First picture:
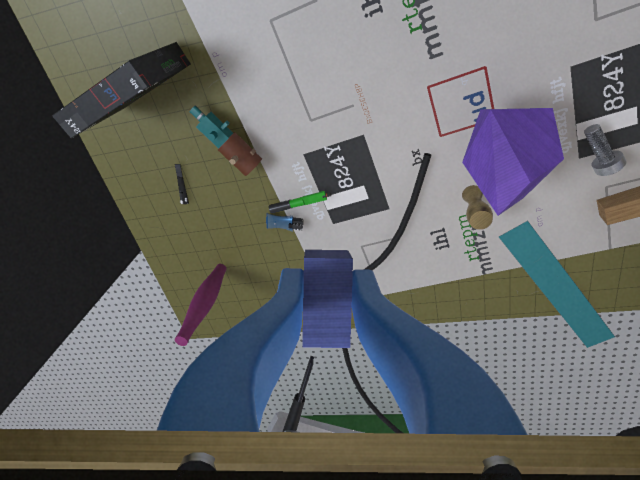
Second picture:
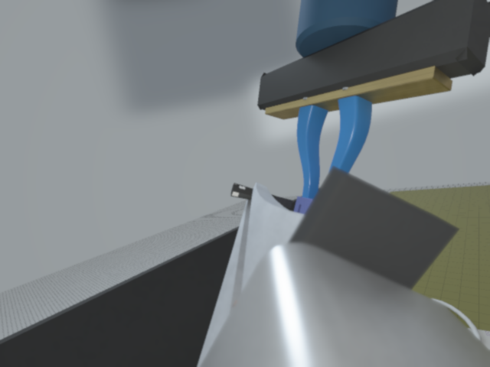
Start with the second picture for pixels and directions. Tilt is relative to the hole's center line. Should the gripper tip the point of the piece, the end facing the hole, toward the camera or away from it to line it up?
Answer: Away from it
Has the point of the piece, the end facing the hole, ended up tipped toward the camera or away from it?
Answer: Toward the camera
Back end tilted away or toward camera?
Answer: away
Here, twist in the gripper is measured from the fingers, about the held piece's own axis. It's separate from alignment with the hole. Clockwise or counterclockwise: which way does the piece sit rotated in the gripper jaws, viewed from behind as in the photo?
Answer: Counterclockwise
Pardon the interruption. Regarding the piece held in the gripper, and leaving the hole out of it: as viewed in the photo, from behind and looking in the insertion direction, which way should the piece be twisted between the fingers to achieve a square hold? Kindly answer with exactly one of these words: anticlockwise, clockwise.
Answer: clockwise
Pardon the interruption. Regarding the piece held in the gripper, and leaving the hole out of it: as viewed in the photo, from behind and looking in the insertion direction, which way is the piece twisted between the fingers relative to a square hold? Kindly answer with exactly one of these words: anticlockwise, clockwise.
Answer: anticlockwise
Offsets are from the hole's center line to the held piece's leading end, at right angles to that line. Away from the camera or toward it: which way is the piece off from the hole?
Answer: away
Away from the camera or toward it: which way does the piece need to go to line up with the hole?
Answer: toward
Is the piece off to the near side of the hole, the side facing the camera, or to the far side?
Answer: far
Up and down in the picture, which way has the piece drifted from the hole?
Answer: Up
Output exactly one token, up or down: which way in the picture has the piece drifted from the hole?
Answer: up
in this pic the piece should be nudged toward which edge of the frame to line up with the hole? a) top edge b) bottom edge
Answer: b
